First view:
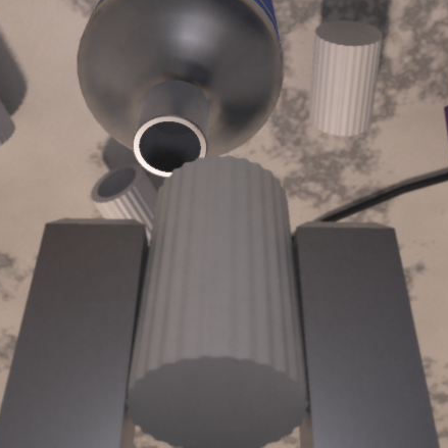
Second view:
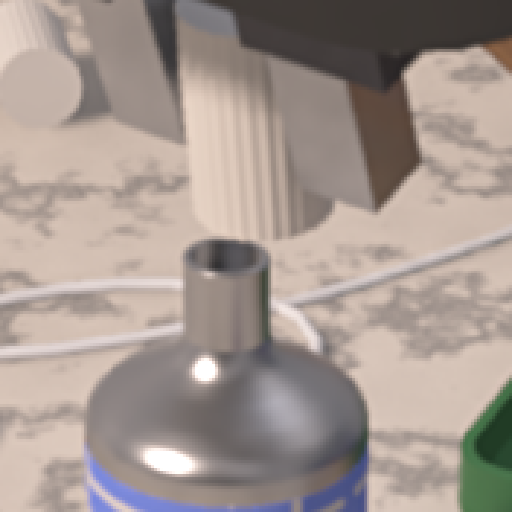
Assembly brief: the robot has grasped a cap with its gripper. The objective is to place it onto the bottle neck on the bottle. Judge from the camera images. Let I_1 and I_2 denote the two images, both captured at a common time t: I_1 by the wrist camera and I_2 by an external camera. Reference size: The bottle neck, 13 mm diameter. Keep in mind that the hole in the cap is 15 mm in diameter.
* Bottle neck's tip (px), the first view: (169, 147)
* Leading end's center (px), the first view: (222, 205)
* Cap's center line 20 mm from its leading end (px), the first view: (219, 319)
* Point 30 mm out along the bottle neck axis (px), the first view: (149, 283)
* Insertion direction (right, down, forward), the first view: [-0.01, -0.47, 0.88]
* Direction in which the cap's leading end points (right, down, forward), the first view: [0.01, -0.55, 0.84]
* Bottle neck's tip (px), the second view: (226, 255)
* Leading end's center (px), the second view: (264, 205)
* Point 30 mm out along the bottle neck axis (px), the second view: (224, 63)
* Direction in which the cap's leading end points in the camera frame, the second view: [0.00, 0.75, 0.66]
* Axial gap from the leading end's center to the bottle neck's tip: 11.9 mm
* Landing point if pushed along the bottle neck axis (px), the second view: (264, 280)
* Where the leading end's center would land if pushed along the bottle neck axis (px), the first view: (222, 160)
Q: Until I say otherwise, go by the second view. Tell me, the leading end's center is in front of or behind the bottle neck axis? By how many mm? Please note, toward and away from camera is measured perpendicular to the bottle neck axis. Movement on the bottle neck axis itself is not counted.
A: In front, 7.6 mm
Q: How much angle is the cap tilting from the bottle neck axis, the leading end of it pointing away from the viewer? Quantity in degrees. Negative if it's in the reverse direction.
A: 3.8
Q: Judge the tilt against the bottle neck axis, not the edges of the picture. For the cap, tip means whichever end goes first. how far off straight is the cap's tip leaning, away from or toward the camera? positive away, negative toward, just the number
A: +3.8°
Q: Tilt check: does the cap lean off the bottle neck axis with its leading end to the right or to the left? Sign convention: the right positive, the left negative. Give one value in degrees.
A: 3.8
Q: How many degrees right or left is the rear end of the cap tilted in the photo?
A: 3.8° left.
